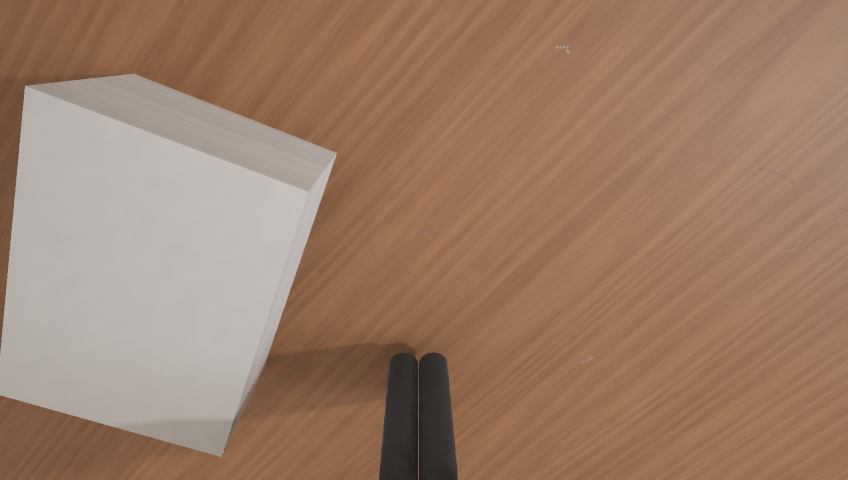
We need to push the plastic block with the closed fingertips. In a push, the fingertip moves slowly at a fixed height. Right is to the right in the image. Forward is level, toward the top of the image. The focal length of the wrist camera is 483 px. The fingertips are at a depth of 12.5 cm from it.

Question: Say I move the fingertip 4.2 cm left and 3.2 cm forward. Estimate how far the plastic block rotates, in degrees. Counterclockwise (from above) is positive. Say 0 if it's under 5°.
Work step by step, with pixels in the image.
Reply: The push goes from (418, 377) to (237, 267).
In the image, it goes mostly left.
The center of mass is at (177, 265). Projected to the push's height, it's at (198, 247).
The push's line passes through the center of mass.
Pushing left, through the center of mass, slides it with almost no turn.
Answer: 0
